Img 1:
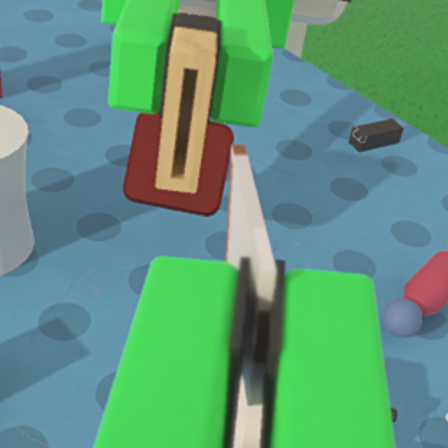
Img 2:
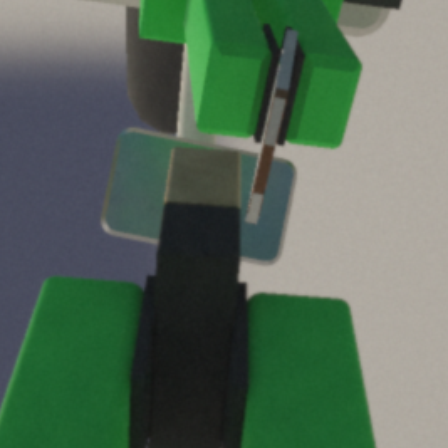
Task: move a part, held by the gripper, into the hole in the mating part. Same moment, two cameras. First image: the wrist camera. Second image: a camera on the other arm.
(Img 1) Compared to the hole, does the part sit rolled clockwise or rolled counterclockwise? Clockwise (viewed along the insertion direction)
Counterclockwise
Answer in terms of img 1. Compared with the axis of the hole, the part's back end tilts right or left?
Right
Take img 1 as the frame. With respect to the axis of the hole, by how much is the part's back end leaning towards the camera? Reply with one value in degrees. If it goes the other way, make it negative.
-2
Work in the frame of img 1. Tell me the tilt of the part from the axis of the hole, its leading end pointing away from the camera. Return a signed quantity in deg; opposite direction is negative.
-2
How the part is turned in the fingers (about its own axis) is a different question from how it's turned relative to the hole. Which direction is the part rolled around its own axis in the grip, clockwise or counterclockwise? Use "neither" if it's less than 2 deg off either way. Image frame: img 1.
neither
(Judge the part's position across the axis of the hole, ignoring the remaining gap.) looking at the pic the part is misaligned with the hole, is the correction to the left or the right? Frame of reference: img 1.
to the left
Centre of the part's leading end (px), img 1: [233, 207]
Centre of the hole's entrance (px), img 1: [183, 126]
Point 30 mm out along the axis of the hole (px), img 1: [174, 206]
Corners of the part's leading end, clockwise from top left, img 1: [231, 144], [244, 144], [236, 263], [224, 263]
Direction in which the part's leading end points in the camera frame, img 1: [-0.11, -0.56, 0.82]
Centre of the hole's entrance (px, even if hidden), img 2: [198, 250]
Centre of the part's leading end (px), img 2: [265, 163]
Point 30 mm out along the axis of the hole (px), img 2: [206, 152]
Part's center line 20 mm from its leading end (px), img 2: [274, 113]
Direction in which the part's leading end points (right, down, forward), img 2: [-0.19, 0.51, -0.84]
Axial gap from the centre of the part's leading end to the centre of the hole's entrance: 29.7 mm
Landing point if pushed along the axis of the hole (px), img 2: [270, 263]
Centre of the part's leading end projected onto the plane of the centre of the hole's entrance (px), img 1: [233, 127]
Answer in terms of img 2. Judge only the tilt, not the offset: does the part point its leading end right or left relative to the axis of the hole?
Left
